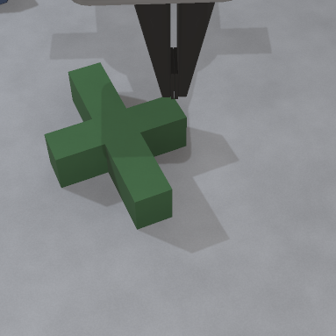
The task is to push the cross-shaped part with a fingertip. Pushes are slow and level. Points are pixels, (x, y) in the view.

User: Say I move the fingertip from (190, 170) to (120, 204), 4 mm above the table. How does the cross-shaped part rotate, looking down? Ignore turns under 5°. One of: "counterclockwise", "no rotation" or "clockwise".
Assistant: clockwise
